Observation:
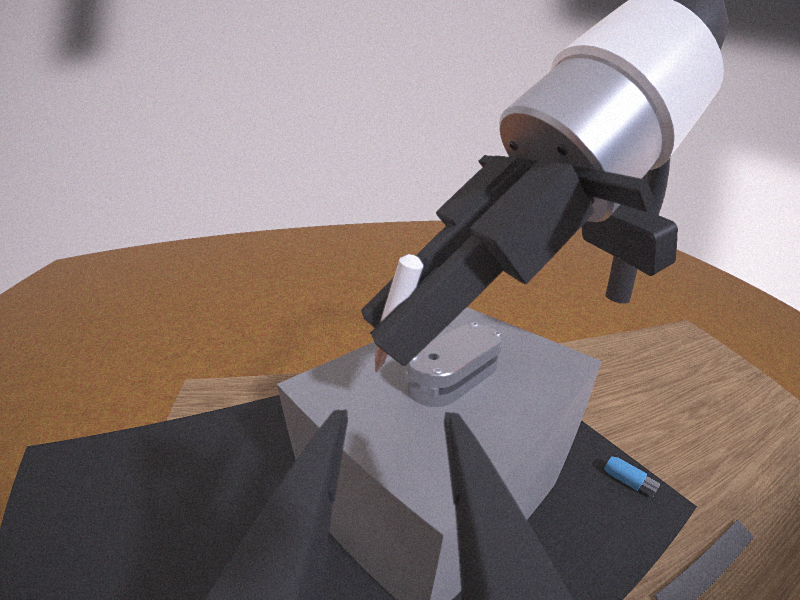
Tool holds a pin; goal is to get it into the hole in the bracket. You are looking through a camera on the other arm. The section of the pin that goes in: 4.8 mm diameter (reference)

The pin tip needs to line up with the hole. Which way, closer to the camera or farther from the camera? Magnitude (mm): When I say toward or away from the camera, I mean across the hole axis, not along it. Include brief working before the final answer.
Bottom at x=376, y=371, hole at x=433, y=356
Gap along the axis ≈ 0.3 mm
Pushed straight in, it lands at x=376, y=372
Its miss has a component of 16.5 px closer to the camera
Scale that way ≈ 1.2 px/mm
Offset = 16.5 / 1.2 = 13.8 mm
Final answer: 13.8 mm farther
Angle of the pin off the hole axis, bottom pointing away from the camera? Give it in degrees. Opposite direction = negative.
+7
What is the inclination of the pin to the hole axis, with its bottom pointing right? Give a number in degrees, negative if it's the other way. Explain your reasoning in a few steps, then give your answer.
Bottom at x=376, y=371
50 mm back along its center line: x=406, y=276
If it were straight, that would be at x=372, y=265
The difference has a component of 35.0 px right
At about 2.62 px/mm, that's 35.0 / 2.62 = 13.4 mm
Its upper end leans asin(13.4 / 50) = 16° that way, so its bottom points left
Final answer: -16
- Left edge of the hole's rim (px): x=427, y=356
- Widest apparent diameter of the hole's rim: 12 px
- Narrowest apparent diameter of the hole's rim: 6 px
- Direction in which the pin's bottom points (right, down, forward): [-0.27, 0.82, 0.51]
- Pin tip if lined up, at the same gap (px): x=433, y=356
